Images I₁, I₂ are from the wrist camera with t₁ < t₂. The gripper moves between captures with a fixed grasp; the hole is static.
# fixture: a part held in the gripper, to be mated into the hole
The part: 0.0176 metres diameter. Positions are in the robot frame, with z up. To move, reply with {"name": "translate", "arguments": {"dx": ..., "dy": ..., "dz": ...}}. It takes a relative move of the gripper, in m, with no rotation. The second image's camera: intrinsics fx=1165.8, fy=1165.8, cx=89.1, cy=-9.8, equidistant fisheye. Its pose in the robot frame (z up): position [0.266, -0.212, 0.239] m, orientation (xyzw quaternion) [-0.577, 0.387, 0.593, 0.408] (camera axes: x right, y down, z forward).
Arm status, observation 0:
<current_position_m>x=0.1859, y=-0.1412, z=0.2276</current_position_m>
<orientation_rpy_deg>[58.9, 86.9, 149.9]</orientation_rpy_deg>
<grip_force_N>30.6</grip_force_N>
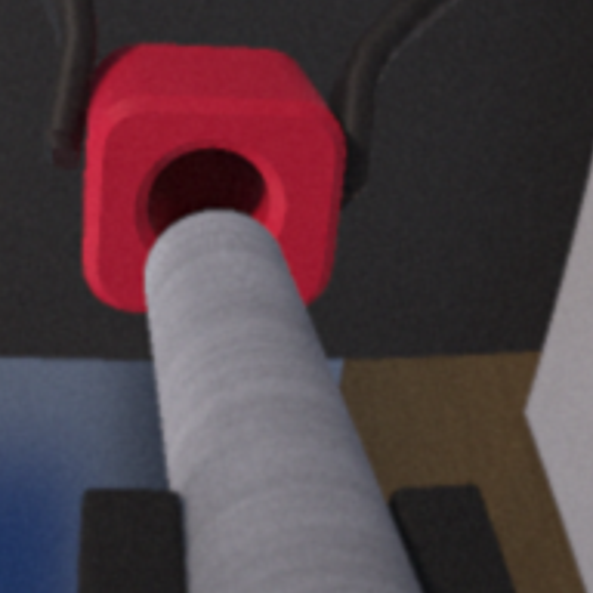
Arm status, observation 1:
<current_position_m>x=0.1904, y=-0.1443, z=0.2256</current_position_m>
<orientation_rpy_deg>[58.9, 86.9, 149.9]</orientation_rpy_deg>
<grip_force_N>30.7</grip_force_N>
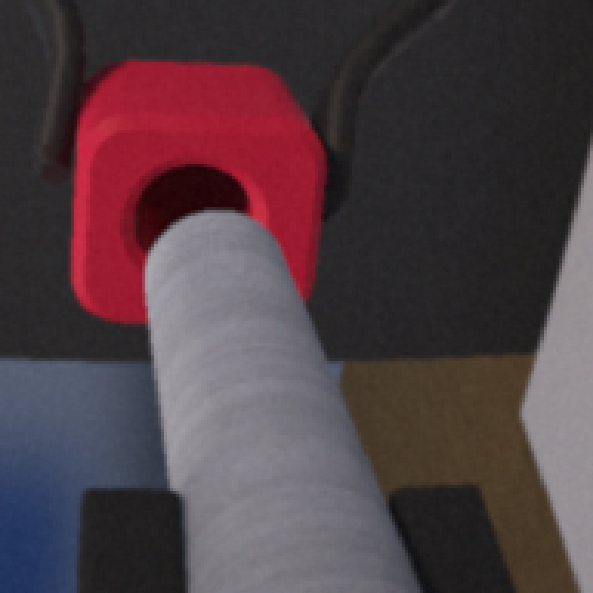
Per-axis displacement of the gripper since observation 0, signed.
x=0.0045, y=-0.0031, z=-0.0020
